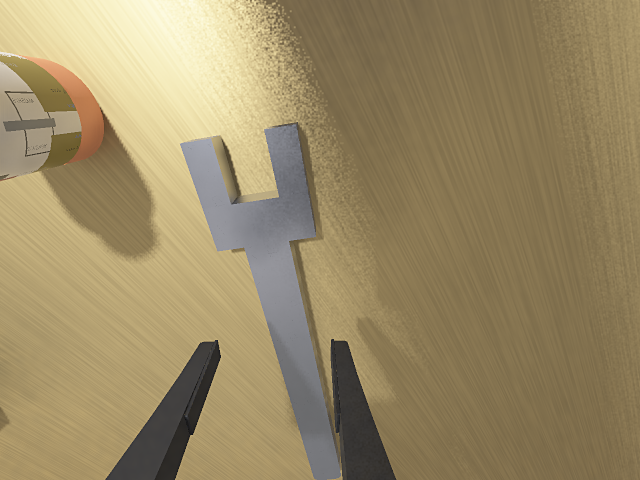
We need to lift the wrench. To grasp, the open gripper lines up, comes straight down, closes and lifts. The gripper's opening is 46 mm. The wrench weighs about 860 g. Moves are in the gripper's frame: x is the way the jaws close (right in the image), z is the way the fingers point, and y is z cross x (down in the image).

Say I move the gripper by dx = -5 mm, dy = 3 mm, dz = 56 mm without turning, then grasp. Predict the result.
It swings in the fingers, since they grip too far from its center of mass.
